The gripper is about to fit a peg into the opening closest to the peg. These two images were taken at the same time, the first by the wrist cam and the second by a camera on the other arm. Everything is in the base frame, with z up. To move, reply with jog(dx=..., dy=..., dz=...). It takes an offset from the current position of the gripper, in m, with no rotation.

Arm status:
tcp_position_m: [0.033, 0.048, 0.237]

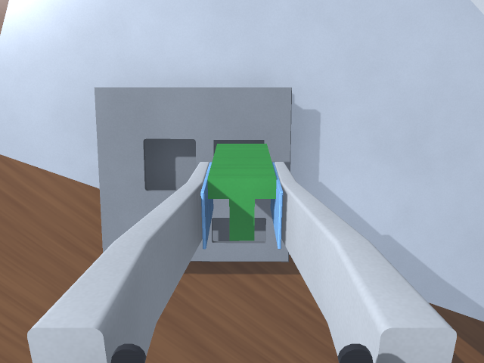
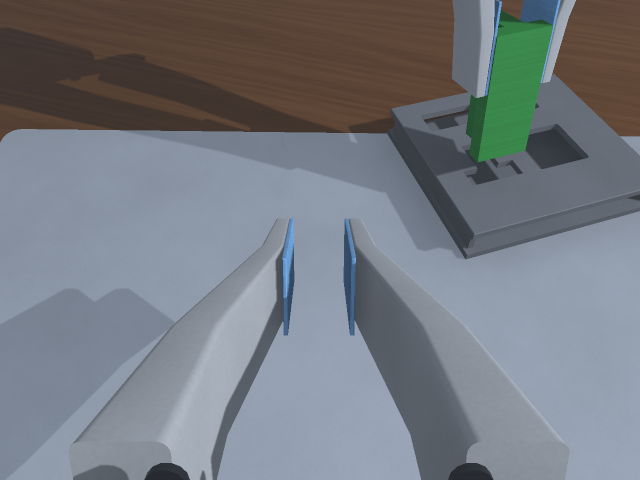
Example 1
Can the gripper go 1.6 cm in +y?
jog(dx=0.000, dy=0.016, dz=0.000)
